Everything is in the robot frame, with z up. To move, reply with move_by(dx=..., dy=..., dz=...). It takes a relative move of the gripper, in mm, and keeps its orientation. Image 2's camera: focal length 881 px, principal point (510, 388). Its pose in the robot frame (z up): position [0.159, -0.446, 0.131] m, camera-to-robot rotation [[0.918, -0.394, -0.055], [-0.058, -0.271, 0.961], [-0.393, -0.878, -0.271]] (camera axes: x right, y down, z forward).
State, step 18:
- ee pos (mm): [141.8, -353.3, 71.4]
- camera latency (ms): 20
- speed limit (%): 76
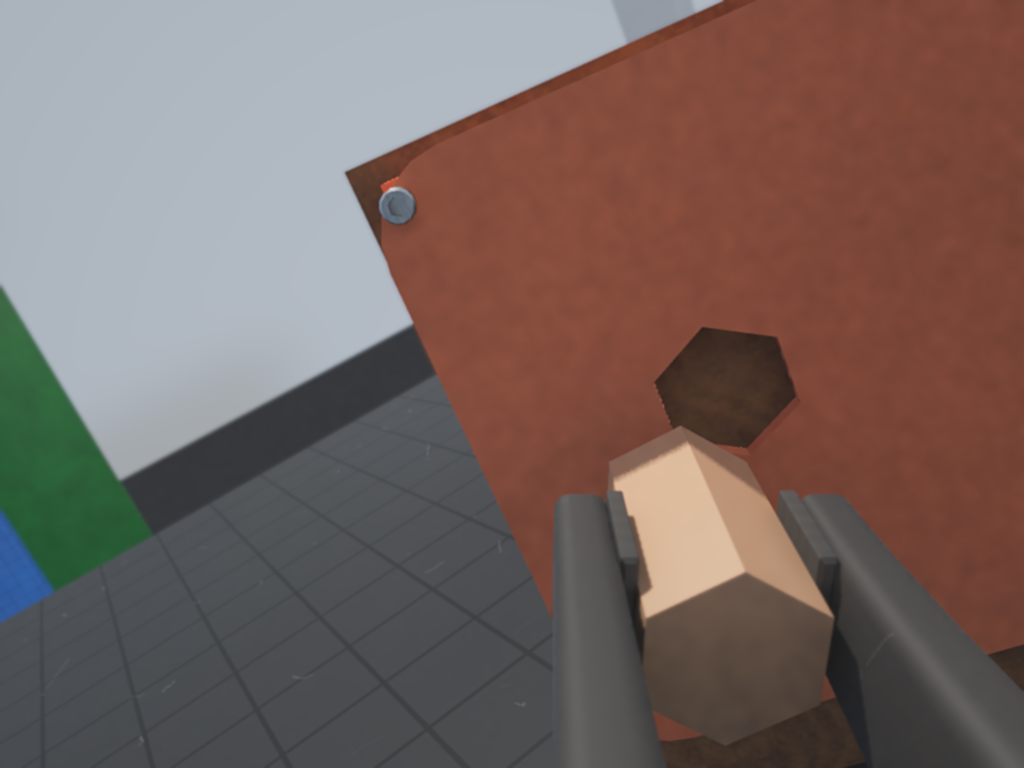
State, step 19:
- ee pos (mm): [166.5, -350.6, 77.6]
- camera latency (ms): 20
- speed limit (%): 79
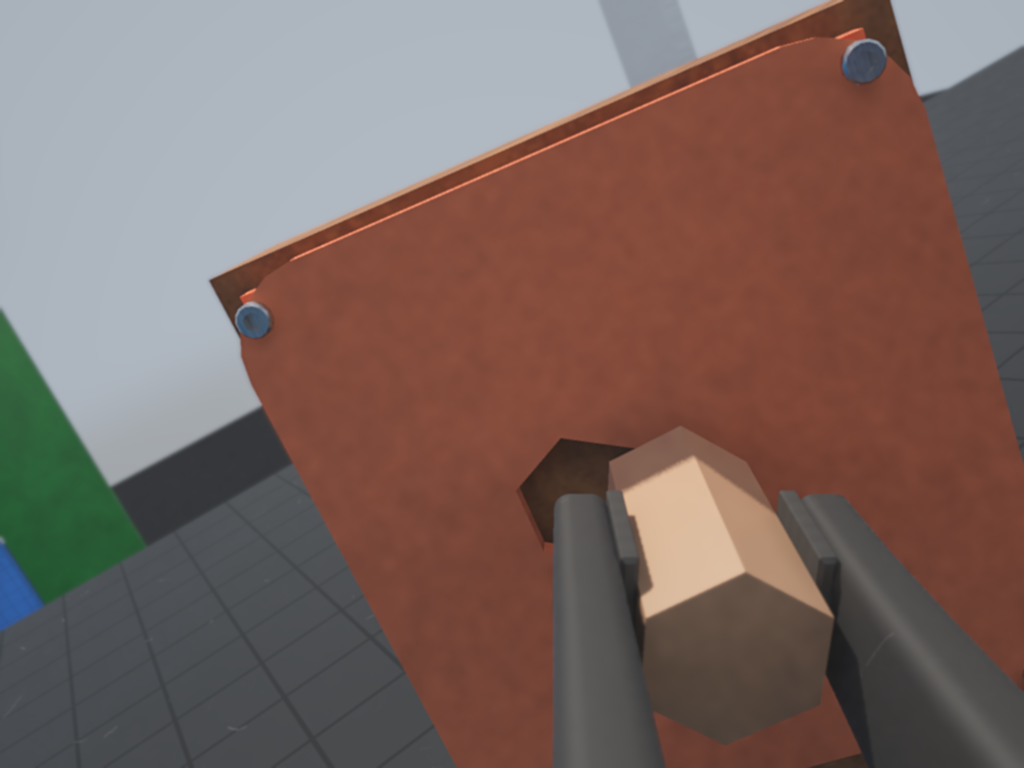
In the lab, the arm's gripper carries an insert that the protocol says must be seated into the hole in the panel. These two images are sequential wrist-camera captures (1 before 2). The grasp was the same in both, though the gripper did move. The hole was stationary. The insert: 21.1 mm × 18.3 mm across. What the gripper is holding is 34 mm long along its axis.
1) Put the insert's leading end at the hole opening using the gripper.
move_by(dx=-11.2, dy=9.4, dz=0.1)
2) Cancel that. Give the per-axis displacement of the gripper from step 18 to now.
[24.7, 2.7, 6.2]
